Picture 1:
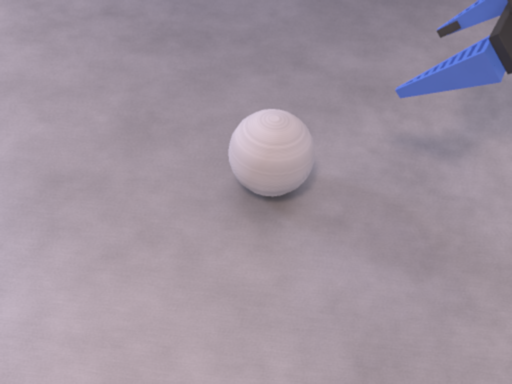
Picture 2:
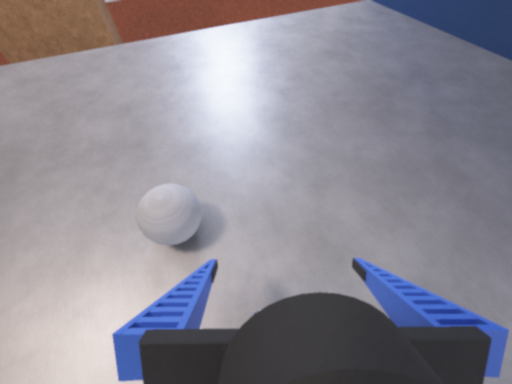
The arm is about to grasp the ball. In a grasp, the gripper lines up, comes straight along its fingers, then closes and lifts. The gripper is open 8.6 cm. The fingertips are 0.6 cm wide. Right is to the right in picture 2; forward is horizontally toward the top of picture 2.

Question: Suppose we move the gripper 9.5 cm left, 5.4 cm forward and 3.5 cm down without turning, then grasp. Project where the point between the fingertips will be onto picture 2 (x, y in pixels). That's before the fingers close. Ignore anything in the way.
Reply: [171, 216]

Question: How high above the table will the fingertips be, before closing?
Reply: 3.3 cm

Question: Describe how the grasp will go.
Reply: It's held firmly, and lifts cleanly.

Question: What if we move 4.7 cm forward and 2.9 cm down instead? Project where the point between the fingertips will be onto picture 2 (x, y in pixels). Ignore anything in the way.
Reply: [277, 219]

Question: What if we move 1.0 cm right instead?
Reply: [300, 263]
